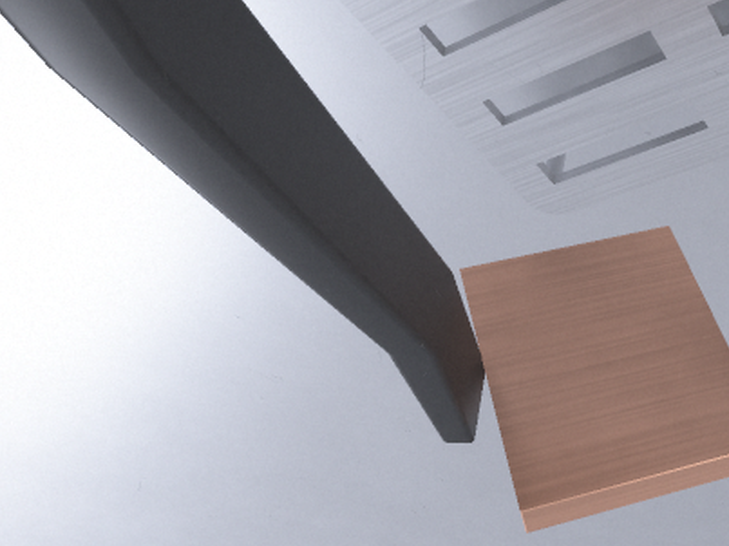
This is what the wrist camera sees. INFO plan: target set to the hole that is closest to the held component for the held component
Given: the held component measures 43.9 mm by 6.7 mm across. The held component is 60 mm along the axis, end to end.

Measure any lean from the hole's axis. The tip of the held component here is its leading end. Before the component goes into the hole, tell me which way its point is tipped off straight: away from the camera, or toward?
Away

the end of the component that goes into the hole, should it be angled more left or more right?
right

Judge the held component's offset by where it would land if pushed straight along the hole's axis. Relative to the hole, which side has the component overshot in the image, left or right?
Right

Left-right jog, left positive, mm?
4 mm

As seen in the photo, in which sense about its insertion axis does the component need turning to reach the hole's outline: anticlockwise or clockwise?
anticlockwise

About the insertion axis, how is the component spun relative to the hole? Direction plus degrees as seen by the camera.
CW 28°

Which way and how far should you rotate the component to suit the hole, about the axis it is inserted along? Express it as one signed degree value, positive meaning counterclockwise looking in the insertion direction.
+28°

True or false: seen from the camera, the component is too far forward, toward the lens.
False

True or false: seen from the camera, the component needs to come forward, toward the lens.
True

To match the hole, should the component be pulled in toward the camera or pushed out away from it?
Pulled in
